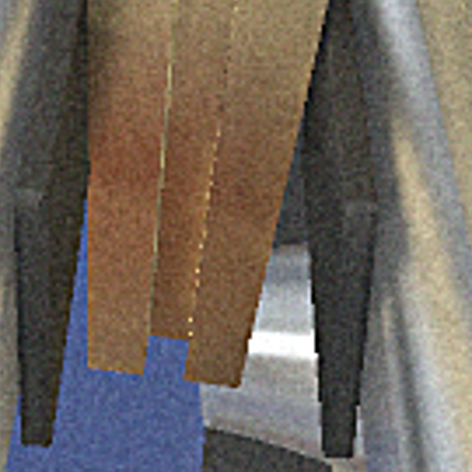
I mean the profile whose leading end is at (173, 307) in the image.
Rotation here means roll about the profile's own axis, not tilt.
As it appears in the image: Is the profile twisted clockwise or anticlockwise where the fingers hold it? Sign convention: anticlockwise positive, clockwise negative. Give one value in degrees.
-5.0
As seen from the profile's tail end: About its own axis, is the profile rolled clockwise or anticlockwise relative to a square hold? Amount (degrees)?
5.0° clockwise
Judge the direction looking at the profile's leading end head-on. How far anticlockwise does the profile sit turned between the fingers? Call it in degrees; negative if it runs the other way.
5.0
